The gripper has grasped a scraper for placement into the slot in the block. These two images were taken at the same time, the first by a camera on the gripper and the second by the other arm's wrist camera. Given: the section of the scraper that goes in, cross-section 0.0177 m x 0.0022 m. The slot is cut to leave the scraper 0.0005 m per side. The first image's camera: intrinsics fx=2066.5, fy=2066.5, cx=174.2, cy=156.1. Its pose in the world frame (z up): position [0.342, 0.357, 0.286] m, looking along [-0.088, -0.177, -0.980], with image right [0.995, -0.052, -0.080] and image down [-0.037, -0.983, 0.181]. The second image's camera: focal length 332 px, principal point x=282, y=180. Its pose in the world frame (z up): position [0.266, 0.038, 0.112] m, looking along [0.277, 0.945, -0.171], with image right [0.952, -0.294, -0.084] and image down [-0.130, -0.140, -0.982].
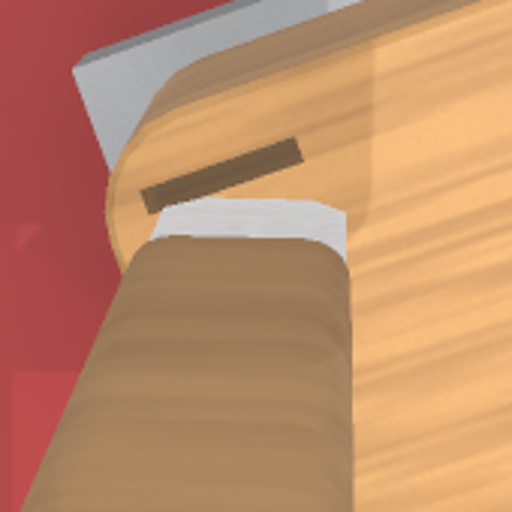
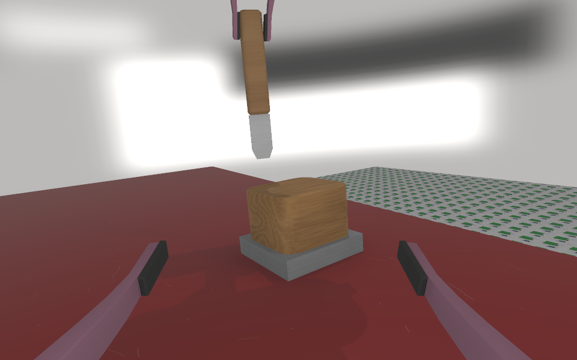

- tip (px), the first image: x=257, y=204
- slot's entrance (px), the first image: x=221, y=176
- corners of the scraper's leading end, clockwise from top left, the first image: x=203, y=197, x=311, y=200, x=311, y=210, x=202, y=208
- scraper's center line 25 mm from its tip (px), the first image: x=245, y=261
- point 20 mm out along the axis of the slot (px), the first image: x=210, y=213
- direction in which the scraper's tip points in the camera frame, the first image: [0.08, -0.18, 0.98]
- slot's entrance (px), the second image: x=260, y=186
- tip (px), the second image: x=263, y=158
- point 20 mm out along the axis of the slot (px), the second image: x=258, y=164
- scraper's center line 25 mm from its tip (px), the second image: x=260, y=129
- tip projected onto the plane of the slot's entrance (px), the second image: x=266, y=185
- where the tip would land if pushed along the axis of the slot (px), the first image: x=266, y=160
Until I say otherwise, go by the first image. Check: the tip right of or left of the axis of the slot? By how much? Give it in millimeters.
right, 5 mm
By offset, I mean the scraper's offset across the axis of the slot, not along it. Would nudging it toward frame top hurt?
Yes
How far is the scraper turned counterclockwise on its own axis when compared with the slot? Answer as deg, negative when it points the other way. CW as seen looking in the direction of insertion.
-21
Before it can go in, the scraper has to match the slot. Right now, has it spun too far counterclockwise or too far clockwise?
clockwise
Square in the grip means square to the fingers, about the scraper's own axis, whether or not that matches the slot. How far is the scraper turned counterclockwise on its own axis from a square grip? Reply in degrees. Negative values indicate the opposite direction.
0
